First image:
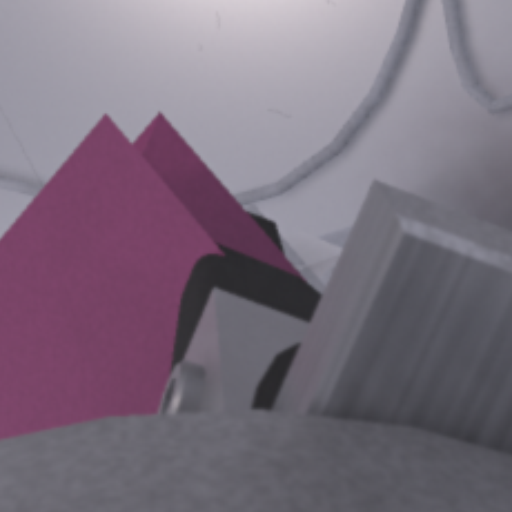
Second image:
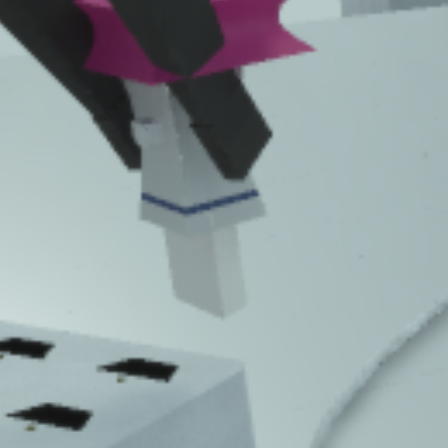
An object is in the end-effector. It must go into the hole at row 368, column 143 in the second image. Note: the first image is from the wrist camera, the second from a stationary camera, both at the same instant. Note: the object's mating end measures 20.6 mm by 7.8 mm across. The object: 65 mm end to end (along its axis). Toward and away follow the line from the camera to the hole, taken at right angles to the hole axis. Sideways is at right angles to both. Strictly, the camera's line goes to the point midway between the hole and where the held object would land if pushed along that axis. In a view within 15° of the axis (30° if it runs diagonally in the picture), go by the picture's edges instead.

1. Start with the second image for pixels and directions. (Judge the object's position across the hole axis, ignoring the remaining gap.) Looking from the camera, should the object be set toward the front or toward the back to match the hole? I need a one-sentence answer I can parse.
It should be set toward the back.

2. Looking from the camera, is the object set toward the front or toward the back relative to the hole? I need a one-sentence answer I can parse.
It is set toward the front.

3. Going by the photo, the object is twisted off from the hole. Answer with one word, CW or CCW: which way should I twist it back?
CCW

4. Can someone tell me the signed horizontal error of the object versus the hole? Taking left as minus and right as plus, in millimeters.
+17 mm
